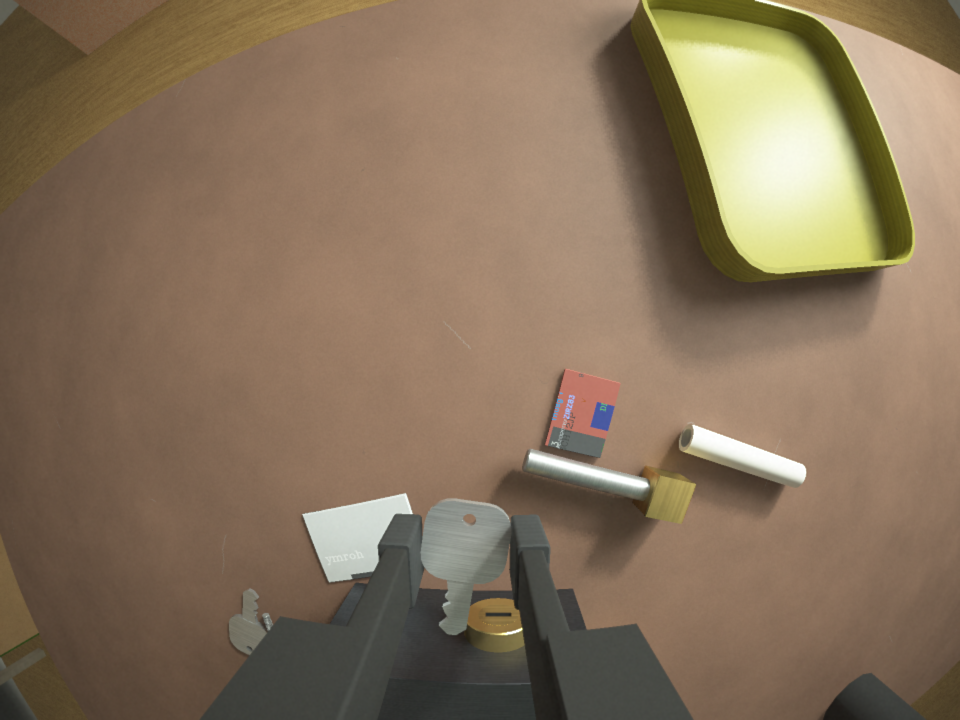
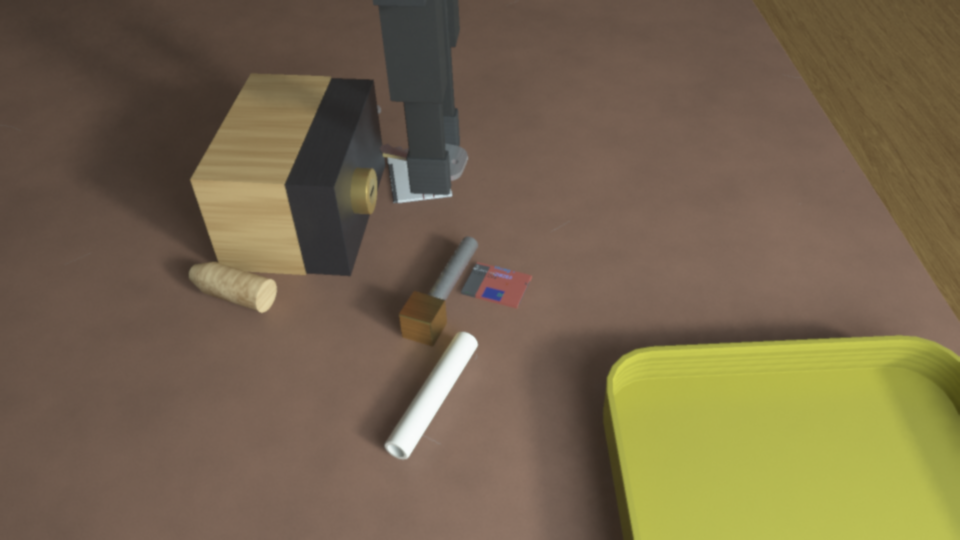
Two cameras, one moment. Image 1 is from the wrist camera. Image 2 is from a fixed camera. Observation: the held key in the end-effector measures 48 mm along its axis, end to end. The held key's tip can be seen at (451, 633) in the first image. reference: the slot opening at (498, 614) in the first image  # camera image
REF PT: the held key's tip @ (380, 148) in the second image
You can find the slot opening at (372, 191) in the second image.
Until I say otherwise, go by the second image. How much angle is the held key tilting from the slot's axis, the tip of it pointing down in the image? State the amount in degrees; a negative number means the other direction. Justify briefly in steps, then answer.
Tip at (380, 148)
30 mm back along its center line: (433, 159)
If it were straight, that would be at (434, 151)
The difference has a component of 8.3 px down in the image
At about 1.86 px/mm, that's 8.3 / 1.86 = 4.5 mm
Its back end leans asin(4.5 / 30) = 9° that way, so its tip points up in the image
=> -9
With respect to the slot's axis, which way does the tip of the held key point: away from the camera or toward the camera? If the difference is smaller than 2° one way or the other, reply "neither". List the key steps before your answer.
If it were straight, the held key would be seen about 77° from end-on
It's seen about 73° from end-on
Its back end leans 77 - 73 = 4° toward the camera, so its tip points away from the camera
=> away
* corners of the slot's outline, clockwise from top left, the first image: (485, 612), (511, 612), (511, 616), (485, 616)
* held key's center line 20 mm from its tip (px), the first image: (459, 582)
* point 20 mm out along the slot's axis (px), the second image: (407, 193)
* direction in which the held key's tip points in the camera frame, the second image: [-0.97, -0.21, 0.14]
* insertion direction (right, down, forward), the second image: [-0.99, -0.06, 0.10]
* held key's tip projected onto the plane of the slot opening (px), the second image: (374, 148)
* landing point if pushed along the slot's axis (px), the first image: (451, 641)
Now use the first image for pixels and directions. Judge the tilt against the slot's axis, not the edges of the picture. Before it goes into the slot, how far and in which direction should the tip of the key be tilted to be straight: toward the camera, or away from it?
4° away from the camera
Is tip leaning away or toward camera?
toward
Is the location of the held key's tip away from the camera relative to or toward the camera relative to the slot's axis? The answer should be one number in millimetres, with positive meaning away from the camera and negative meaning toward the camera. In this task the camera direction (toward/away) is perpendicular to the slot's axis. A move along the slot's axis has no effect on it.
-16.8
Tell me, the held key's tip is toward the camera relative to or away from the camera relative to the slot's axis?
toward
